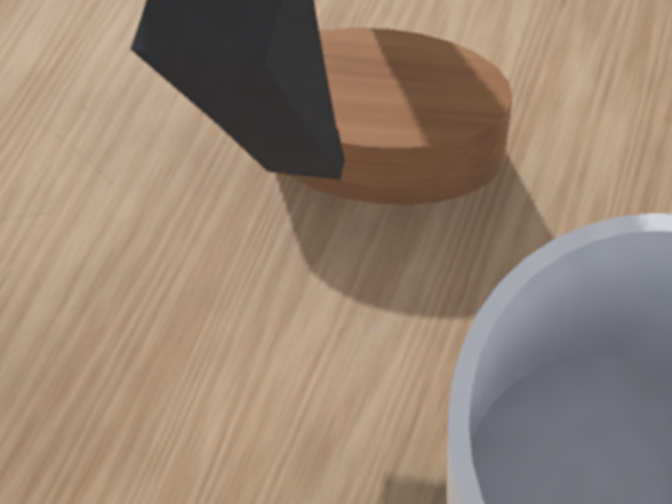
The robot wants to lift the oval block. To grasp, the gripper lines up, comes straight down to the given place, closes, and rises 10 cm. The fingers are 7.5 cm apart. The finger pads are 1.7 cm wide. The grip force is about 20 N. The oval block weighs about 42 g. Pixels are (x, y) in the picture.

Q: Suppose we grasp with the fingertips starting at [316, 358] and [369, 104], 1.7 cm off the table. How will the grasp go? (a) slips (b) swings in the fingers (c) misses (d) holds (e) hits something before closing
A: e
